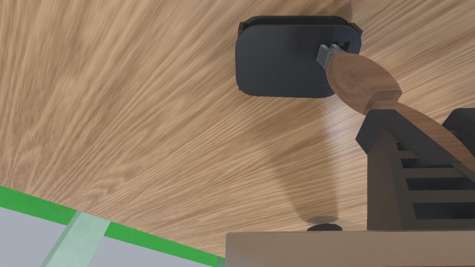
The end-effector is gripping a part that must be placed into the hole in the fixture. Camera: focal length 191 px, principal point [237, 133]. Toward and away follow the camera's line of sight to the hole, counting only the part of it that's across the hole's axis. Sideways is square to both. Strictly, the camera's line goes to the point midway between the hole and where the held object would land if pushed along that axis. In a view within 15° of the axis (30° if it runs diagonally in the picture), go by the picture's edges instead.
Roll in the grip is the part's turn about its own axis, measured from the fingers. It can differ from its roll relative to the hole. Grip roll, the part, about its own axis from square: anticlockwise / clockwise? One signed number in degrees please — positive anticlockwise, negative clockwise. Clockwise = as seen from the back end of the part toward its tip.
0

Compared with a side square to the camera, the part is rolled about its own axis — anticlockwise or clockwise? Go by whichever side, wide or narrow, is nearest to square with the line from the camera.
Anticlockwise

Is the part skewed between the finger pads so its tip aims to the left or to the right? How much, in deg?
Left, 4 deg

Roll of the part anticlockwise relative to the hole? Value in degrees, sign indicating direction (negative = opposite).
0
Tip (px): [325, 52]
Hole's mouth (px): [339, 50]
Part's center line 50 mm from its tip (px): [369, 92]
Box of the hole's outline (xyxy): [328, 41, 350, 58]
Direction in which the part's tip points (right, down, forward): [-0.07, -0.68, 0.73]
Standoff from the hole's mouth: 3.0 mm
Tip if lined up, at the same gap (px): [340, 51]
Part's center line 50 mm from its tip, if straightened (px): [349, 97]
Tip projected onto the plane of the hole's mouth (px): [324, 50]
